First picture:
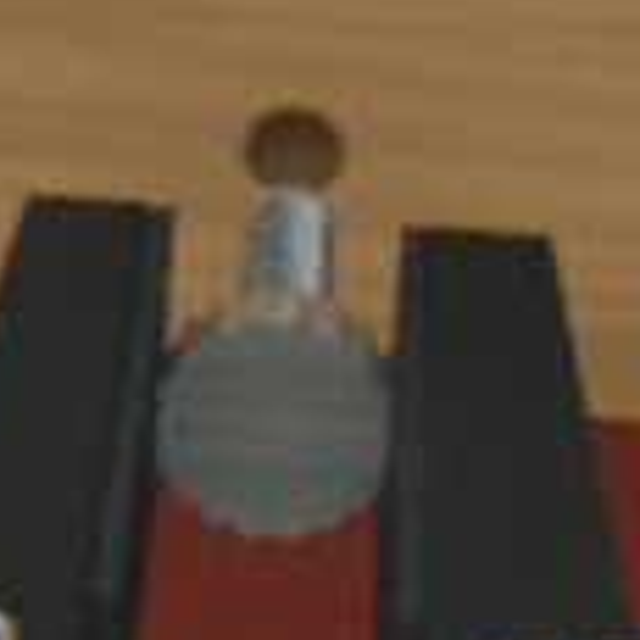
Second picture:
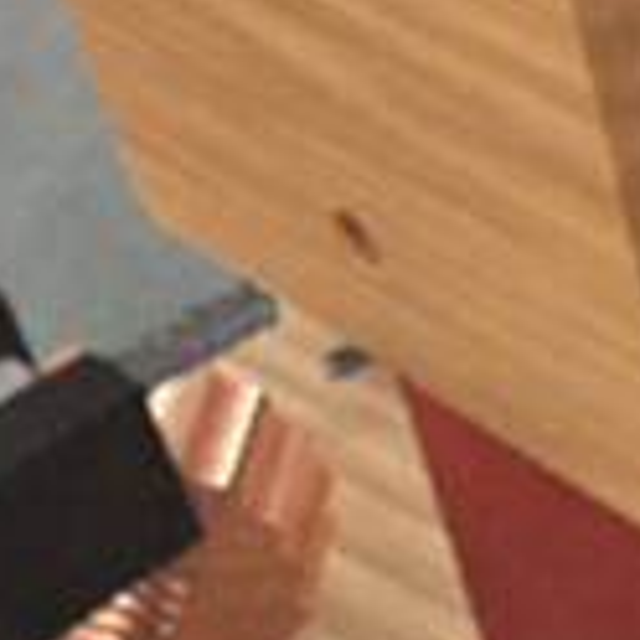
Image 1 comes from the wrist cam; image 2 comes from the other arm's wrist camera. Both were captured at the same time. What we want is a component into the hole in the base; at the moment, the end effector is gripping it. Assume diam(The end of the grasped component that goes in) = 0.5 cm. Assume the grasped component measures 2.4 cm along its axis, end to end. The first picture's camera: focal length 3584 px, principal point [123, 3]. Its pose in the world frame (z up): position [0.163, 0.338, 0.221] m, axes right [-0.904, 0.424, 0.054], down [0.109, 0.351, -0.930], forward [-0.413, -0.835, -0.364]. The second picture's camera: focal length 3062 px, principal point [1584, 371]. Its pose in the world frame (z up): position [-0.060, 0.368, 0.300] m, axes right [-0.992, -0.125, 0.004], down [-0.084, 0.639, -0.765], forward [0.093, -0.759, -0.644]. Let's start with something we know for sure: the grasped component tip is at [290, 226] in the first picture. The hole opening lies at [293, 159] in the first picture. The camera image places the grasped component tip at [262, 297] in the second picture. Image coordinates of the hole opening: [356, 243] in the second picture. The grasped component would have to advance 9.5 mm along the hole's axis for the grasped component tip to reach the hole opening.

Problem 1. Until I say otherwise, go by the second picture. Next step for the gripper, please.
It's lined up and straight, so push it straight in.

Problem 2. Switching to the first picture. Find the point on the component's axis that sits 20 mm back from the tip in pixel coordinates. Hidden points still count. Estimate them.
[276, 396]

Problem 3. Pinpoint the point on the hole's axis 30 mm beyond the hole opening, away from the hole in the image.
[274, 402]

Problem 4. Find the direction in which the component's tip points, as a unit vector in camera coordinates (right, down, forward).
[0.08, -0.36, 0.93]

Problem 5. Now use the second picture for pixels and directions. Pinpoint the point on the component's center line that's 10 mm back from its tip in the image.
[157, 358]

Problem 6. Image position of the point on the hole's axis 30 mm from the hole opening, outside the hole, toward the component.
[41, 426]

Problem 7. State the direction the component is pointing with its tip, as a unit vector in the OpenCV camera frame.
[0.60, -0.52, 0.61]

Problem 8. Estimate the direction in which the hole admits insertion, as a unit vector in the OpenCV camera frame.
[0.60, -0.51, 0.62]

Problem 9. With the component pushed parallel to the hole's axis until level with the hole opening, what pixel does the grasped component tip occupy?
[357, 242]

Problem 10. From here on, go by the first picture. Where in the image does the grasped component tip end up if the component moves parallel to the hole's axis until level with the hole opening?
[296, 157]

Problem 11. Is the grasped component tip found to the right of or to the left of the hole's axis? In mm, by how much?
0 mm
